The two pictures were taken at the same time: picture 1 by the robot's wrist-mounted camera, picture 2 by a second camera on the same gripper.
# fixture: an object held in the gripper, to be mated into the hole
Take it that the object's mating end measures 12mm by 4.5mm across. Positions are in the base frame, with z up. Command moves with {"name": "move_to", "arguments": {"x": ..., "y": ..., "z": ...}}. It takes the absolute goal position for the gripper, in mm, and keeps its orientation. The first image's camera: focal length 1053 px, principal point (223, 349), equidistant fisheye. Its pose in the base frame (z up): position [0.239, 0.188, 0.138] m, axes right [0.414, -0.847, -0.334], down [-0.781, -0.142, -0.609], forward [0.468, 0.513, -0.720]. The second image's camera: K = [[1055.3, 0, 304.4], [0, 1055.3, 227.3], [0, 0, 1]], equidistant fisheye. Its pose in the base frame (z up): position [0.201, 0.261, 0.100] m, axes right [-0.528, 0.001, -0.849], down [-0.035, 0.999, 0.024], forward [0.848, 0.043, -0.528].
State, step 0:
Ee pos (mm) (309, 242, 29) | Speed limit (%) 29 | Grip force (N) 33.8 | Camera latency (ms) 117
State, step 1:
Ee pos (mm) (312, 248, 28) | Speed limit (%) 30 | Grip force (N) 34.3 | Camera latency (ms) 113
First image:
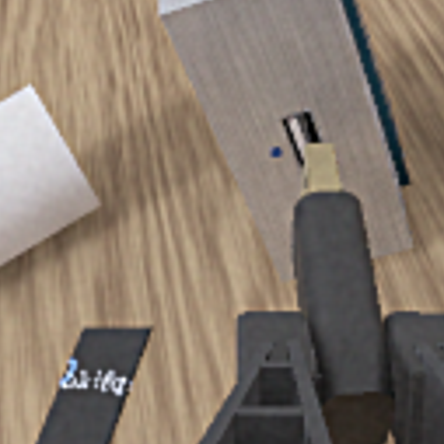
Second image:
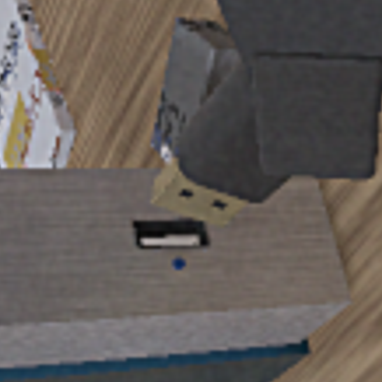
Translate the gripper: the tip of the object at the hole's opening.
{"name": "move_to", "arguments": {"x": 319, "y": 253, "z": 28}}
